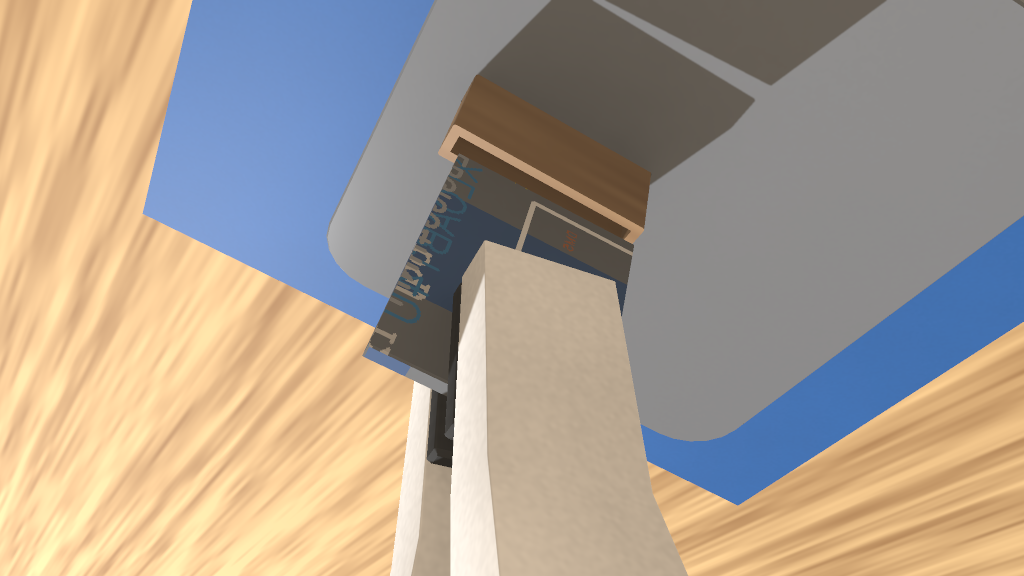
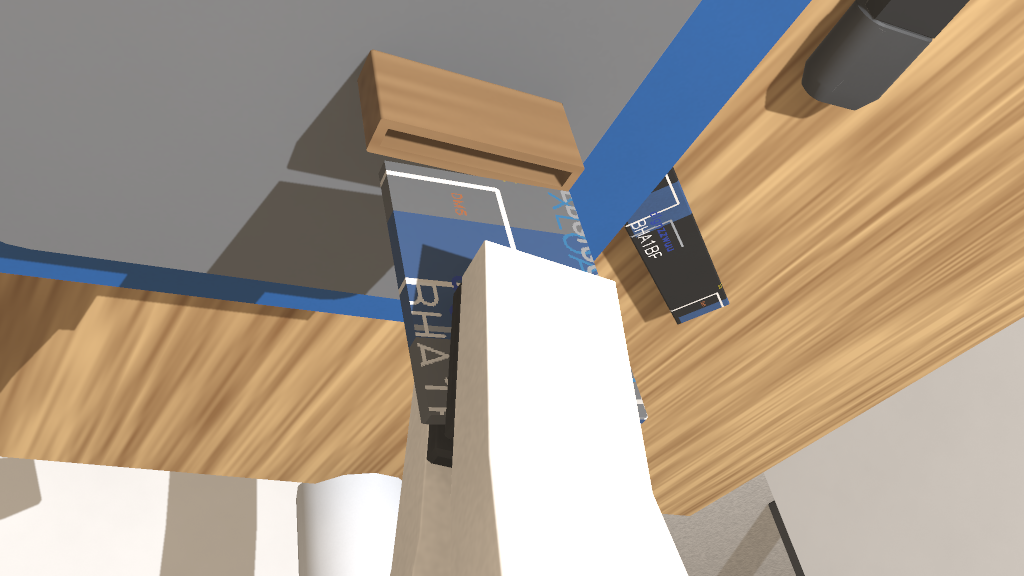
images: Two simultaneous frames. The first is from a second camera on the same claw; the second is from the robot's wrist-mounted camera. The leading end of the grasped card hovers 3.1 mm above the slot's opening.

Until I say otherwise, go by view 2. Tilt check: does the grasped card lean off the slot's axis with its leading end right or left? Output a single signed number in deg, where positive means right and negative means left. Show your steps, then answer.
Leading end at [478, 181]
10 mm back along its center line: [495, 246]
If it were straight, that would be at [493, 246]
The difference has a component of 1.8 px right
At about 9.0 px/mm, that's 1.8 / 9.0 = 0.2 mm
Its rear end leans asin(0.2 / 10) = 1° that way, so its leading end points left
Answer: -1
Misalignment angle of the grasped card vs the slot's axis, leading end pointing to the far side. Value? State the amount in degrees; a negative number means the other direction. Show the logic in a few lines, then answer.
Leading end at [478, 181]
10 mm back along its center line: [495, 246]
If it were straight, that would be at [493, 246]
The difference has a component of 0.8 px to the far side
At about 5.62 px/mm, that's 0.8 / 5.62 = 0.1 mm
Its rear end leans asin(0.1 / 10) = 1° that way, so its leading end points to the near side
Answer: -1
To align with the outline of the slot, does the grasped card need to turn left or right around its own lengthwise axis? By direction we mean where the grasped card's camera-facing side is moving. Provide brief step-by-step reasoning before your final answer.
Across its leading end, its midline runs from [381, 165] to [565, 196]
Matched to the slot, that would run from [382, 162] to [563, 198]
So it's rolled about 2° left
Answer: right
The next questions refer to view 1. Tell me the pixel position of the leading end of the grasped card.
[544, 204]
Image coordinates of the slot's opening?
[542, 191]
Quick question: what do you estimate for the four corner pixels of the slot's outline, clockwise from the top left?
[459, 136], [631, 231], [619, 244], [450, 151]
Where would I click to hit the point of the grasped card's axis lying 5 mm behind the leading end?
[536, 230]
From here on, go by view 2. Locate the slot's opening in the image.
[480, 159]
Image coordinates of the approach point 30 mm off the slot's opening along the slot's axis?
[532, 372]
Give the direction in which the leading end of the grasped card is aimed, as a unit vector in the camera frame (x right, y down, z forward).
[-0.21, -0.79, 0.57]
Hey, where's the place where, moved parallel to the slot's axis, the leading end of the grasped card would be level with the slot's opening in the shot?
[473, 163]
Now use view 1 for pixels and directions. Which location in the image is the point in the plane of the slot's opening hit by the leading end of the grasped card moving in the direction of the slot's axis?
[548, 189]
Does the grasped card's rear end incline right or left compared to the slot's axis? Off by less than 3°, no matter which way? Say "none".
none
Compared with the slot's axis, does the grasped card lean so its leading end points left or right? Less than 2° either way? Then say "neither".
neither
